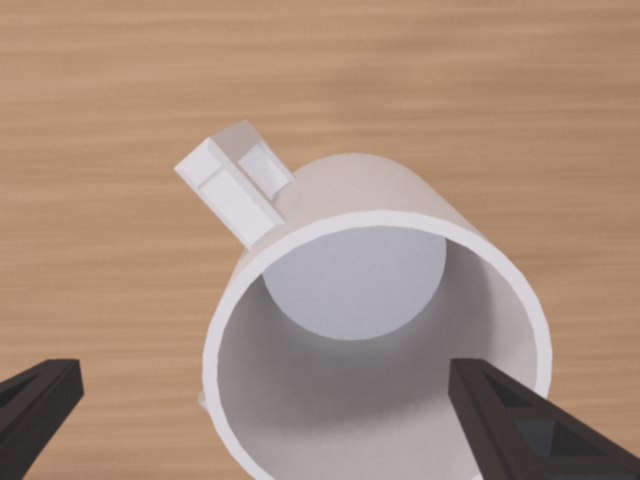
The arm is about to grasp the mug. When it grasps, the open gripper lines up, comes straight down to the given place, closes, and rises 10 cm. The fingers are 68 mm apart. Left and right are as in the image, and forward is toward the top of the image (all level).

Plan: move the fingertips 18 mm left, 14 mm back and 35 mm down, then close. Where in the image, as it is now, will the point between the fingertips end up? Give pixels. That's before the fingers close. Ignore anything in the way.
(209, 350)

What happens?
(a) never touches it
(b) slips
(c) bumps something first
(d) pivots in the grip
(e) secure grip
e
